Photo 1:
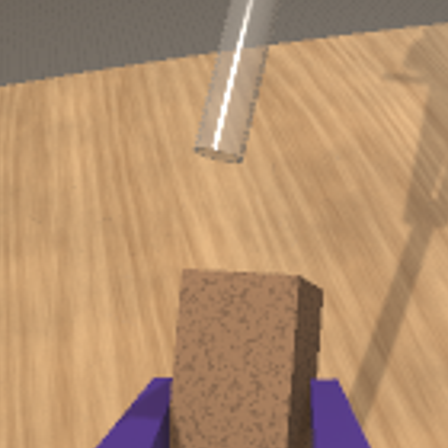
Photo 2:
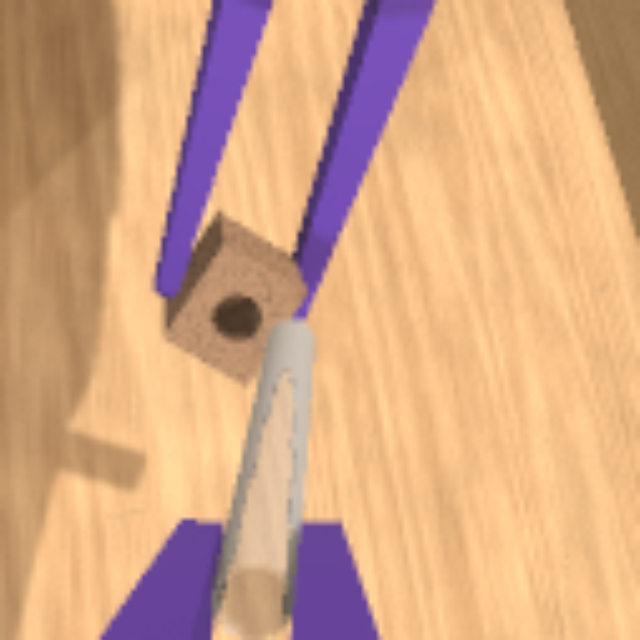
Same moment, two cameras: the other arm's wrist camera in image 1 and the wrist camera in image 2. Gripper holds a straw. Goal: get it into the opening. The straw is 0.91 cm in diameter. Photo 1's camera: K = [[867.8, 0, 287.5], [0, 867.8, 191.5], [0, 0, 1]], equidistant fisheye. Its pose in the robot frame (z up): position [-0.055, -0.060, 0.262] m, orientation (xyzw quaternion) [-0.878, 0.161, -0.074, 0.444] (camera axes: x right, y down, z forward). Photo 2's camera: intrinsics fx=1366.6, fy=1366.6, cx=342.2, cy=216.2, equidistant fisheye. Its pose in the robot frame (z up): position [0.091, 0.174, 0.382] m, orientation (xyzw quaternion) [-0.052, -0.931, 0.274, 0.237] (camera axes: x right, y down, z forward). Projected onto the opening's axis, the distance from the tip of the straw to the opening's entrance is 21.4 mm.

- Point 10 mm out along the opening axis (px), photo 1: [258, 225]
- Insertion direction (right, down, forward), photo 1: [-0.07, 0.98, -0.20]

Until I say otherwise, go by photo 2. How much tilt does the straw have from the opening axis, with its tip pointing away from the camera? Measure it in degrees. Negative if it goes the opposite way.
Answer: 5

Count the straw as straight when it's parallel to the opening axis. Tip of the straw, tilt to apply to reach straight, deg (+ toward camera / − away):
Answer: 5°
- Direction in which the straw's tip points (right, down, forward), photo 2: [0.00, -0.14, 0.99]
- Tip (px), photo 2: [291, 342]
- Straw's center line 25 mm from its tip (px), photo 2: [286, 375]
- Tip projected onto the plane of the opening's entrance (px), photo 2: [281, 312]

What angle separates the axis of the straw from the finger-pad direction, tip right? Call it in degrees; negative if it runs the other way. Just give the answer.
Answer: 0
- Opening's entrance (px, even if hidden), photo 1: [253, 280]
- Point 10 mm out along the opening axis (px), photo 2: [240, 332]
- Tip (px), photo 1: [218, 155]
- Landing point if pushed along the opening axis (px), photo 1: [207, 273]
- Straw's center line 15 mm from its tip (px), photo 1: [236, 78]

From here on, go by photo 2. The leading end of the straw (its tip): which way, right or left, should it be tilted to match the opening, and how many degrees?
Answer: Left, 6°
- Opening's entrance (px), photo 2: [237, 318]

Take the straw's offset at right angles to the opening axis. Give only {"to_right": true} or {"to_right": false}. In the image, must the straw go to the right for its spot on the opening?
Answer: {"to_right": false}

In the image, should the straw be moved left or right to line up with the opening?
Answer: Left

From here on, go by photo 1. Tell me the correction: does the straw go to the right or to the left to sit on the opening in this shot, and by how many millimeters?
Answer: To the right, 8.4 millimeters

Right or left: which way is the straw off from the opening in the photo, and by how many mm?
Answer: Left, 8.4 mm
